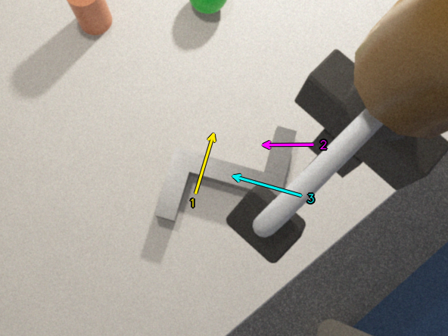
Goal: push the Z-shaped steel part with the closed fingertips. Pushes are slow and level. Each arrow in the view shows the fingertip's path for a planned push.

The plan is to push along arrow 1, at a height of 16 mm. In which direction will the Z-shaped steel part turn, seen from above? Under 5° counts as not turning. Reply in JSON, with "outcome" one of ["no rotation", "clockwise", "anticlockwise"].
{"outcome": "clockwise"}
